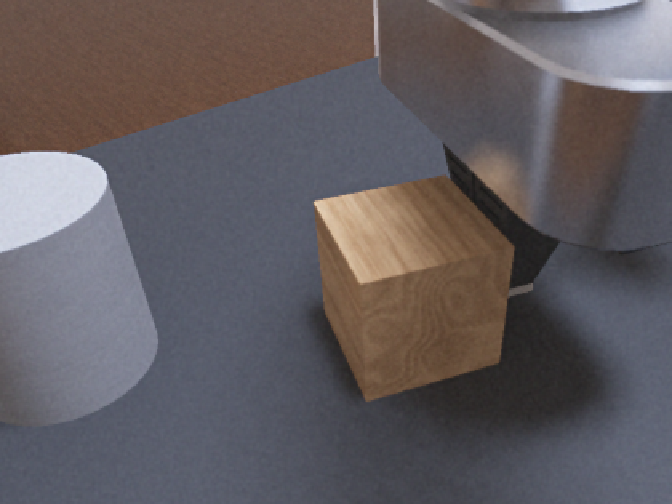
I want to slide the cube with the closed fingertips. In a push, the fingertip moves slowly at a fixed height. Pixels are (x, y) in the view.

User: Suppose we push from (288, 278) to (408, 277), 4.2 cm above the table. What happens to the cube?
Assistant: It slides, and turns counterclockwise by about 25° (seen from above).
